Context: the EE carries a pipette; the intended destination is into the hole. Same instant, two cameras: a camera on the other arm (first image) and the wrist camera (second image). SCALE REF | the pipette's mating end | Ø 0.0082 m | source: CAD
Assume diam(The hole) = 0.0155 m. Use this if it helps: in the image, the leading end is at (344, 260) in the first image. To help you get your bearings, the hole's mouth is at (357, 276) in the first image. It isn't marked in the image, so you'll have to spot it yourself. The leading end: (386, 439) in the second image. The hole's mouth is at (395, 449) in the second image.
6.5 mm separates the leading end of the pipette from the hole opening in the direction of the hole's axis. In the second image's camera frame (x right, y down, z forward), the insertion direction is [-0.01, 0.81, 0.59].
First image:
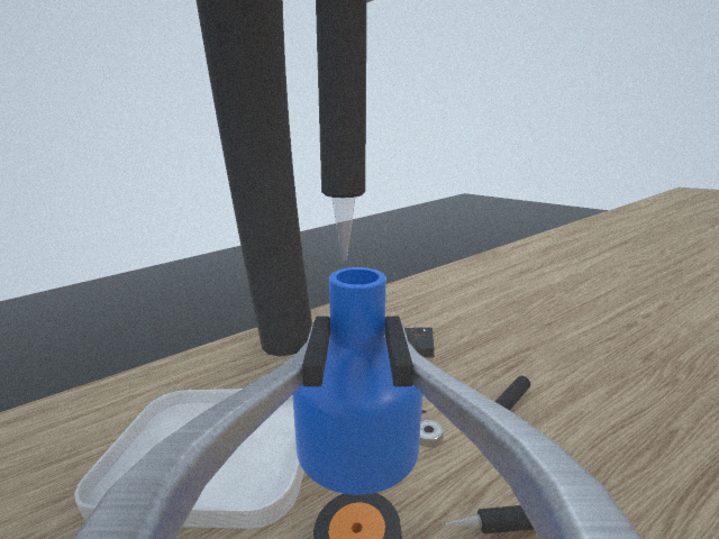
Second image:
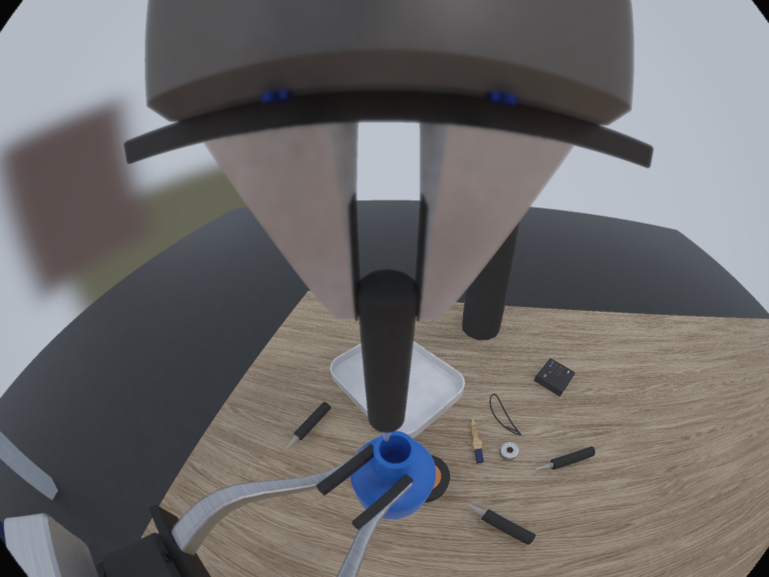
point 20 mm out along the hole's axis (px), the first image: (357, 222)
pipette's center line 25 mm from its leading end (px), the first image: (343, 188)
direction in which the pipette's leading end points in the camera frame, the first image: [0.00, 0.94, 0.34]
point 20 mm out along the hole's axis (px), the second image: (396, 432)
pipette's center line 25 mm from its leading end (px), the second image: (386, 415)
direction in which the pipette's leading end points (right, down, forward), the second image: [-0.01, 0.81, 0.59]
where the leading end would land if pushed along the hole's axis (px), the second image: (386, 444)
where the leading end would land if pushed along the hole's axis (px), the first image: (344, 277)
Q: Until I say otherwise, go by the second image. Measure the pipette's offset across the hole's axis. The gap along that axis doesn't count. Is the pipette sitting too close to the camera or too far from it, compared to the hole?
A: Too far
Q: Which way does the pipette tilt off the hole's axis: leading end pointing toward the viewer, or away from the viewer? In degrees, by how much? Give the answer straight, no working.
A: 0 degrees
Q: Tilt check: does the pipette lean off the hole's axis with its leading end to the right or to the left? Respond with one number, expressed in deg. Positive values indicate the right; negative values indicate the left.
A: 0
